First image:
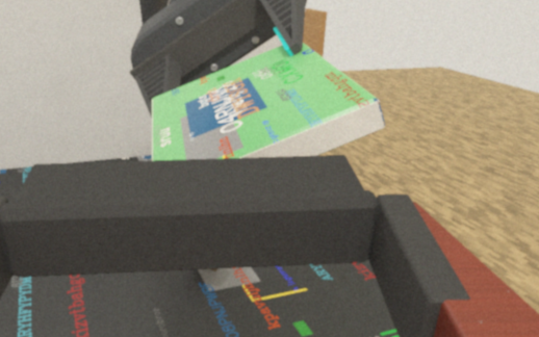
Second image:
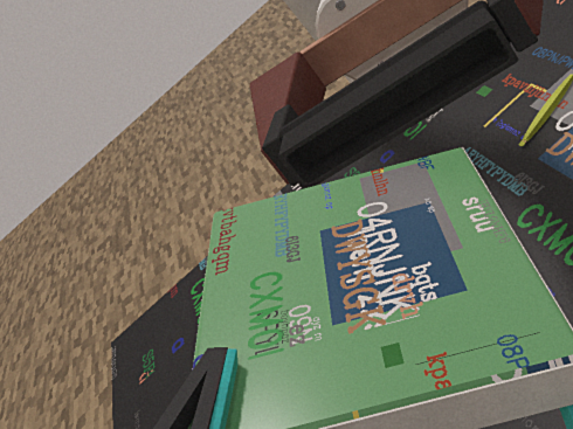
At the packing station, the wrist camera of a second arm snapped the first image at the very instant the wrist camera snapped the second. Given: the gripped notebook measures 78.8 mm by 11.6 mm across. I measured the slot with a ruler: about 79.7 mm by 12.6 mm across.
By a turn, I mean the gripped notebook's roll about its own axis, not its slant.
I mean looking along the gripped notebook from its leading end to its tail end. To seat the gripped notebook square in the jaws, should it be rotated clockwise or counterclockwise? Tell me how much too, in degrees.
counterclockwise, 14°

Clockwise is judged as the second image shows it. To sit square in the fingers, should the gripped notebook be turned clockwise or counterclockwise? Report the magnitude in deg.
clockwise, 14°

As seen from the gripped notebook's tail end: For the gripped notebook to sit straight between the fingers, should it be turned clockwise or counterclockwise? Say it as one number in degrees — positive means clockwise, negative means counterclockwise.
14
